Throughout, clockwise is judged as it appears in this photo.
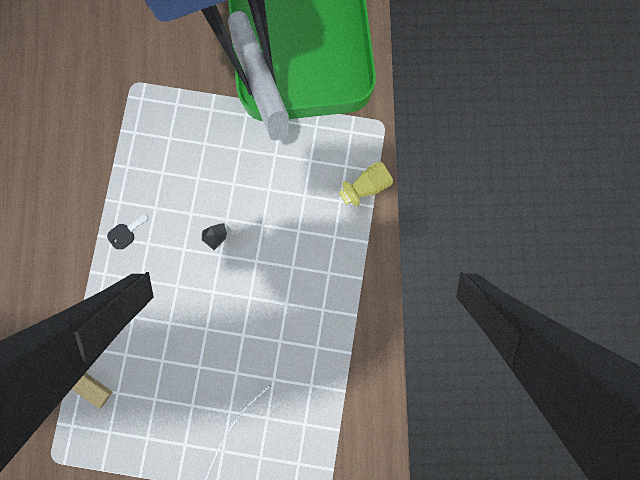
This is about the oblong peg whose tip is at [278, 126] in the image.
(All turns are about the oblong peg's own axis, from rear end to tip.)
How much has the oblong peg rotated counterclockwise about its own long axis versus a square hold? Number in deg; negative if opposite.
-8
